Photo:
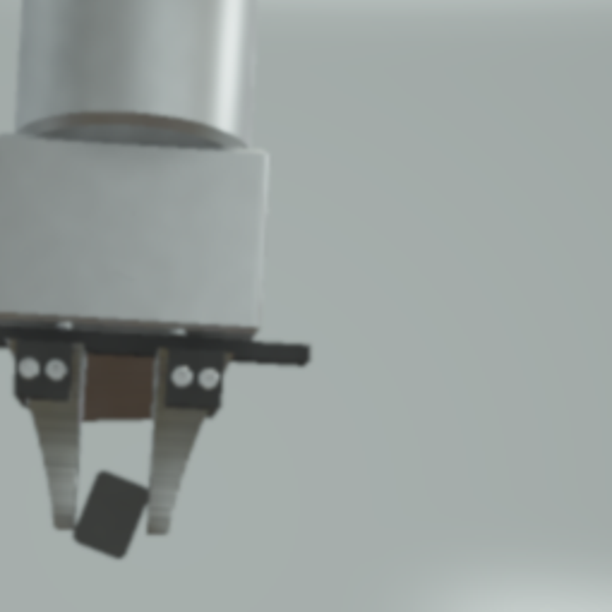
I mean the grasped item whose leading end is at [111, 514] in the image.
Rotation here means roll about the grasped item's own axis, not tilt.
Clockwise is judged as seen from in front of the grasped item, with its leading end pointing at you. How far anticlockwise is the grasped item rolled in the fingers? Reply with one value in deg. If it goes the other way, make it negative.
-18.7
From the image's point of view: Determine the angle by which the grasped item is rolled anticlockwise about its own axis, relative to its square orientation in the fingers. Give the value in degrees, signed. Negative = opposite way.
-18.7
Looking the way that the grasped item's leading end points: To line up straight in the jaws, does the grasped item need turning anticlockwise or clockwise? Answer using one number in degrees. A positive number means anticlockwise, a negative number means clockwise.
-18.7
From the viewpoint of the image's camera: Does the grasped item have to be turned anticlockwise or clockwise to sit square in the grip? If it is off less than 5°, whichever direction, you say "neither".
Anticlockwise
